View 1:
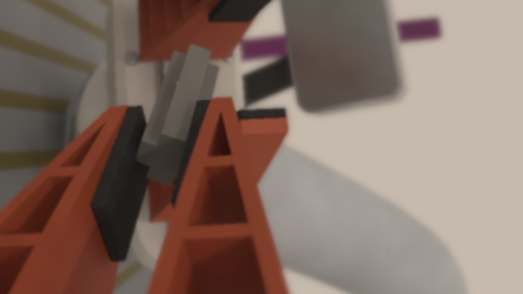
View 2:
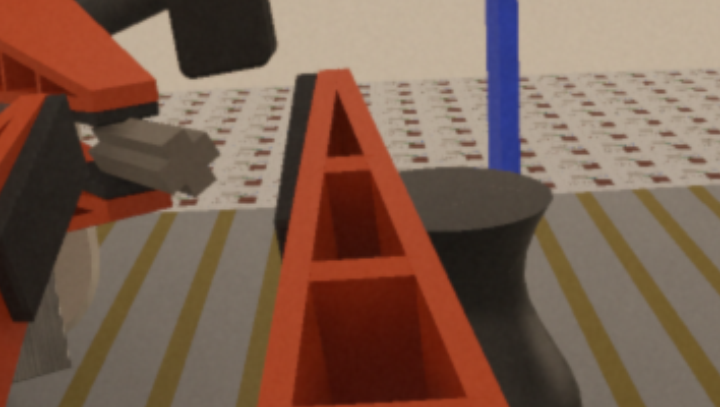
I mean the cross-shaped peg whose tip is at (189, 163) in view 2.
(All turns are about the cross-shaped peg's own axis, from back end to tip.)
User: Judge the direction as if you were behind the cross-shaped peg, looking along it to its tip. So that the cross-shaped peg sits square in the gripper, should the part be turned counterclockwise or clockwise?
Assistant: counterclockwise
